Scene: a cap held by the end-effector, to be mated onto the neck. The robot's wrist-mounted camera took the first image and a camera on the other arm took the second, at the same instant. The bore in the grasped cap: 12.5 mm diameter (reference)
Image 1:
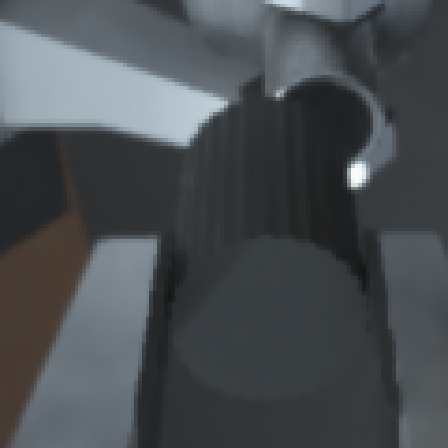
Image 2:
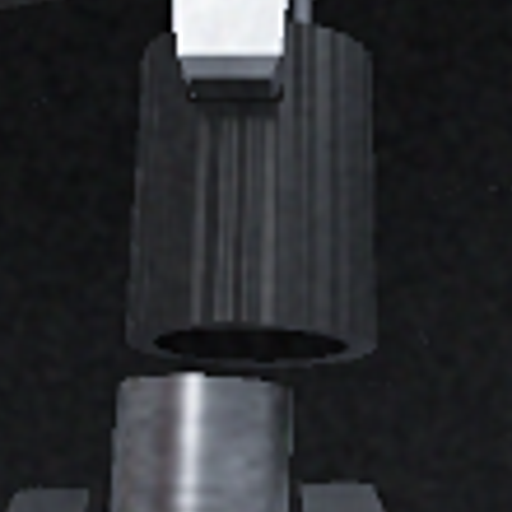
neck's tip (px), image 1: (325, 125)
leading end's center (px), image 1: (266, 167)
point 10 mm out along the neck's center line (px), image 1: (331, 192)
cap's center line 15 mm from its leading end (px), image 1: (268, 280)
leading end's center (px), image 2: (250, 345)
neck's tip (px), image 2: (204, 385)
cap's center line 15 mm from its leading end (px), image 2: (255, 120)
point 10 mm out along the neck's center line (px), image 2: (209, 235)
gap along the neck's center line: 1.7 mm
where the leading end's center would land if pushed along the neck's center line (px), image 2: (249, 372)
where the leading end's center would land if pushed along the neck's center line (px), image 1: (266, 157)
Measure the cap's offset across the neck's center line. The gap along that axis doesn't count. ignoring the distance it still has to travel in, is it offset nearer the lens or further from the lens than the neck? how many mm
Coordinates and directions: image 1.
further from the lens, 3.2 mm
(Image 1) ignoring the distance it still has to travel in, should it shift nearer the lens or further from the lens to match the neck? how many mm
nearer the lens, 3.2 mm
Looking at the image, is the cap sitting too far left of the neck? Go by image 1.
Yes
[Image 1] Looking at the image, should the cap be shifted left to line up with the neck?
No
